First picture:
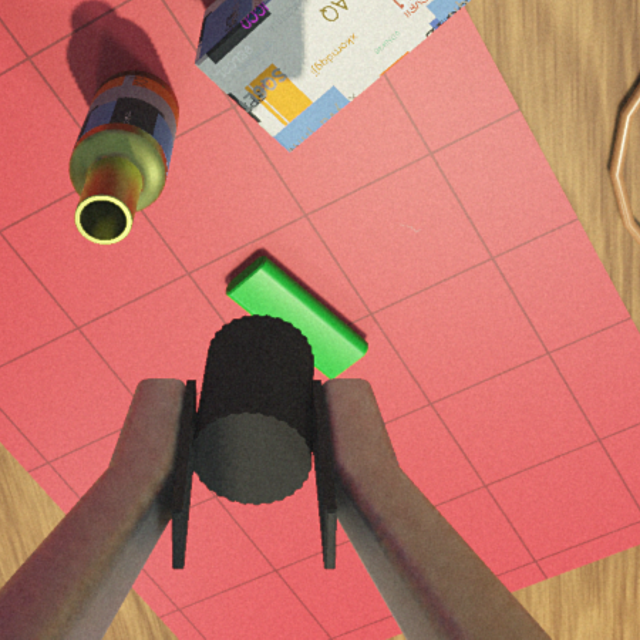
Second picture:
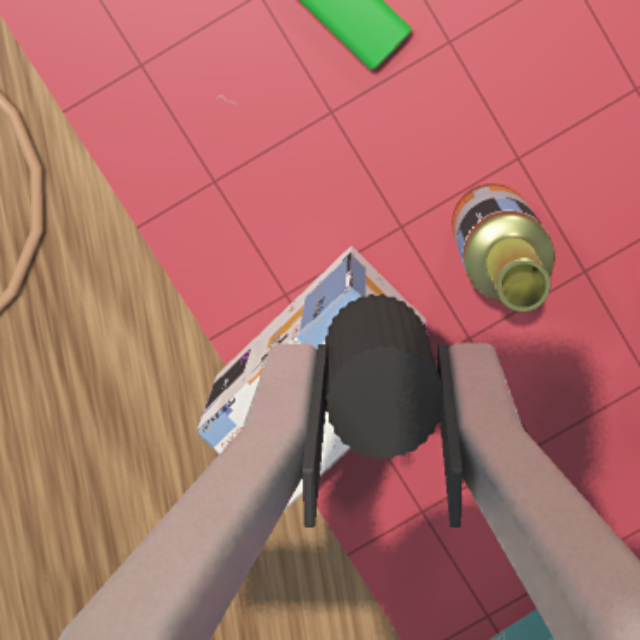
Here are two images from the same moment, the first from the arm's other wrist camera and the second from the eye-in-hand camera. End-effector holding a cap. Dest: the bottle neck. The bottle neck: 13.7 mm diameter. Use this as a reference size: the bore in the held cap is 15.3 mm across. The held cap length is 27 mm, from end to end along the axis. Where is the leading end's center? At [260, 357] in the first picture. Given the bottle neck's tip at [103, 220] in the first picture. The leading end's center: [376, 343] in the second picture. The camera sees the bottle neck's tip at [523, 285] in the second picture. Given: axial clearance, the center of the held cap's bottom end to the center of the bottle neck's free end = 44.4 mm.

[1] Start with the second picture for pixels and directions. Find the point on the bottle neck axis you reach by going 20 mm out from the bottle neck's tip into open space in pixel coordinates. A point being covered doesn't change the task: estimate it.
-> [538, 314]
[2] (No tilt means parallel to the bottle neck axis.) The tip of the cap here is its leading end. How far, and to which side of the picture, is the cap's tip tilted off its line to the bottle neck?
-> 3° to the left
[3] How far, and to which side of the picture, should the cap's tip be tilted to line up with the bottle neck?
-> 3° to the right
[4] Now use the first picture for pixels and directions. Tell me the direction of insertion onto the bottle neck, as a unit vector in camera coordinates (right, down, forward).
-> [0.02, -0.42, 0.91]
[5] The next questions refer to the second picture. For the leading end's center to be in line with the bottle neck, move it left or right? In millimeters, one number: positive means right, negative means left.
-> 35.2
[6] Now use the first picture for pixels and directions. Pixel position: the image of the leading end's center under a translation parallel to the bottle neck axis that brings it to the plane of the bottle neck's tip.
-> [263, 233]
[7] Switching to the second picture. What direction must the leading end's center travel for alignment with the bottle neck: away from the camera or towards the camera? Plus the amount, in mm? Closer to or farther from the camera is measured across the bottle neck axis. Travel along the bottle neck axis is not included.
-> 12.9 mm away
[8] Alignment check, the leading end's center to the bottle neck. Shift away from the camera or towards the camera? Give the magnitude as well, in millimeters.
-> 12.9 mm away
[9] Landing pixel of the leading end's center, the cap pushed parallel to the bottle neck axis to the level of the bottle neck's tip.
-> [373, 274]
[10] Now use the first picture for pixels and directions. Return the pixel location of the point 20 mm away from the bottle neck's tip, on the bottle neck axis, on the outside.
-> [88, 269]
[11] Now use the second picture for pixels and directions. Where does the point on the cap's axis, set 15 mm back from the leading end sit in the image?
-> [380, 375]
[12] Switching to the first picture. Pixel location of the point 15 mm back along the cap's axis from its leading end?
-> [255, 412]
